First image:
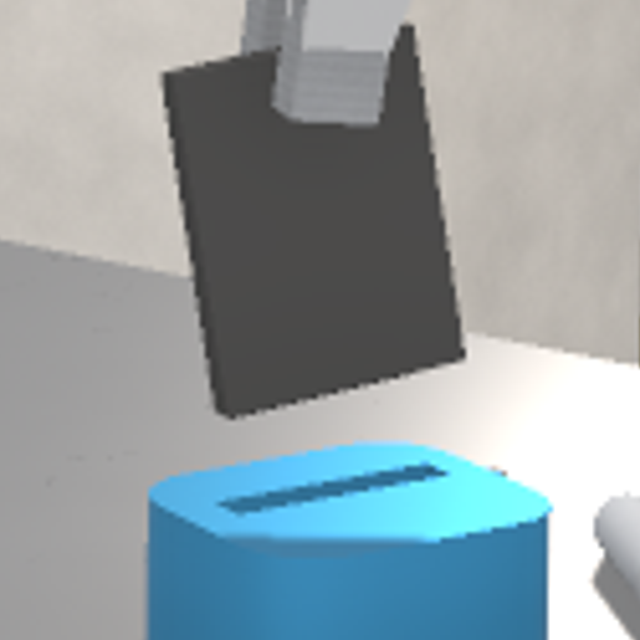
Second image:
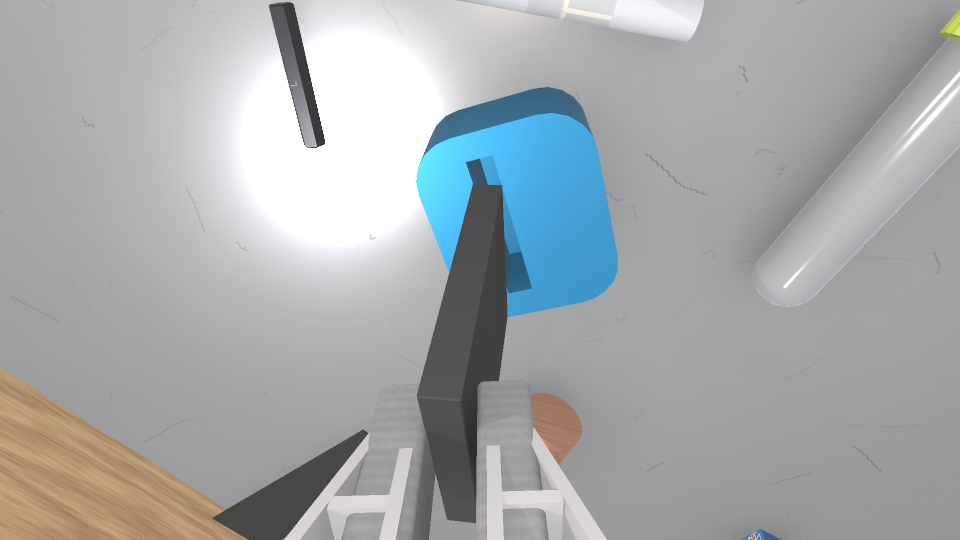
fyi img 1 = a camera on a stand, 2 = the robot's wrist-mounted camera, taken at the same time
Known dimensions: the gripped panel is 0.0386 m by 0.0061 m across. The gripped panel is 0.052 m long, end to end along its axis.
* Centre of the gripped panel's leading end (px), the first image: x=341, y=386
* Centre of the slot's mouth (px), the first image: x=334, y=488
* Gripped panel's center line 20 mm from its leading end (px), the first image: x=320, y=256
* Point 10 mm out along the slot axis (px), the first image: x=336, y=423
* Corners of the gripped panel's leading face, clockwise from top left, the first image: x=214, y=412, x=450, y=353, x=466, y=360, x=228, y=420
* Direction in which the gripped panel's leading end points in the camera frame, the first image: [0.16, 0.98, 0.07]
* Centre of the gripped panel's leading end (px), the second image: x=492, y=256
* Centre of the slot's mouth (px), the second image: x=501, y=229
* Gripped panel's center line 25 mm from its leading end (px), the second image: x=476, y=339
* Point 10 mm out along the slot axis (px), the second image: x=500, y=249
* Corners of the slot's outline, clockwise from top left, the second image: x=465, y=162, x=492, y=155, x=532, y=288, x=508, y=293
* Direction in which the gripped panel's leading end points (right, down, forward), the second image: [0.14, -0.67, 0.73]
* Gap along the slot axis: 15.0 mm
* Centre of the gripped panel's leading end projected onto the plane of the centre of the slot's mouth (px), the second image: x=494, y=225
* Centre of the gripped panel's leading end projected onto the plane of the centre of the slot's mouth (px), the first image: x=338, y=484
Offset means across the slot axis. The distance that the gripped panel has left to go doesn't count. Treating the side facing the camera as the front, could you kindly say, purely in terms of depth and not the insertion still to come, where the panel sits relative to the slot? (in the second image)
In front of it
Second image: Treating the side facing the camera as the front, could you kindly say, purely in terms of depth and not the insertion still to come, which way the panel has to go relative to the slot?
Toward the back
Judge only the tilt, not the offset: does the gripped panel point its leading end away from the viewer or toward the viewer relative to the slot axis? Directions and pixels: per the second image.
Toward
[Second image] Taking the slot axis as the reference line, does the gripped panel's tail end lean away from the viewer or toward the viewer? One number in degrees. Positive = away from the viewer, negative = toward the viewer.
9.6
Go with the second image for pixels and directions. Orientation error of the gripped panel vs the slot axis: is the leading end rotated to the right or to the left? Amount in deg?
Right, 4.3 deg
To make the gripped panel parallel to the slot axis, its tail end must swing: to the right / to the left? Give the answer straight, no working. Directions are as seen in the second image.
Right
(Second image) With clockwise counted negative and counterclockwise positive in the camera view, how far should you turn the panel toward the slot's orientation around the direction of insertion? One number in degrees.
+13.9°
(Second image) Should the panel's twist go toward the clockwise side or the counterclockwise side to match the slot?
counterclockwise
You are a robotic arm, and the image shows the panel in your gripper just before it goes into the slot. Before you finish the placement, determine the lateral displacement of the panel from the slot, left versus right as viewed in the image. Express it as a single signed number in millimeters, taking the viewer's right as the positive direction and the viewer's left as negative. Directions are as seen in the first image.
+0.6 mm
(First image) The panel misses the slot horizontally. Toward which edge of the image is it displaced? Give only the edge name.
right
